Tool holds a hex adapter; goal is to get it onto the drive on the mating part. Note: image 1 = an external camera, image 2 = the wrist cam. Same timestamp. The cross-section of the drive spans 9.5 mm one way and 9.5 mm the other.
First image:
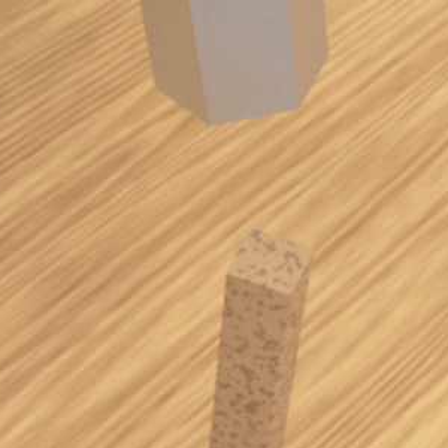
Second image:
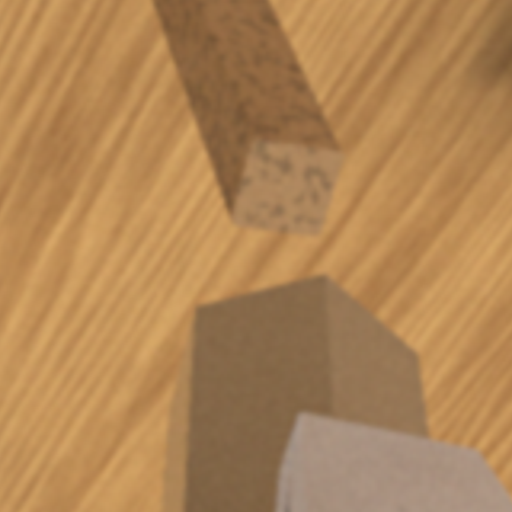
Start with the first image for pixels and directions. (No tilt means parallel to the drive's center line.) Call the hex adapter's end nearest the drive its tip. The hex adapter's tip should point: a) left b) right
a
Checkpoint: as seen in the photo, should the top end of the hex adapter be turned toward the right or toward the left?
right
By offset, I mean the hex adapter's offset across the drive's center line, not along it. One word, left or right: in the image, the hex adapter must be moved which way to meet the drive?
right
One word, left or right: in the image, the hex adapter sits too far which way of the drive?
left
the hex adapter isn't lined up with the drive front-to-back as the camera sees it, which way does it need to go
forward, toward the camera
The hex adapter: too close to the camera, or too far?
Too far
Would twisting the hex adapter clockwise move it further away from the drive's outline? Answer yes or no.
No
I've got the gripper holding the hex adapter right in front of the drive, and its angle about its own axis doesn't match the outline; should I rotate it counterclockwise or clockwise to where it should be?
Rotate it 31° clockwise.
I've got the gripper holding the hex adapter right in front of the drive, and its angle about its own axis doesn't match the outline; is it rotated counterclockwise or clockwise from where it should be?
It's rotated 31° counterclockwise from where it should be.
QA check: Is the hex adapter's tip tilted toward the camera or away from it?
The tip is tilted 3° toward the camera.
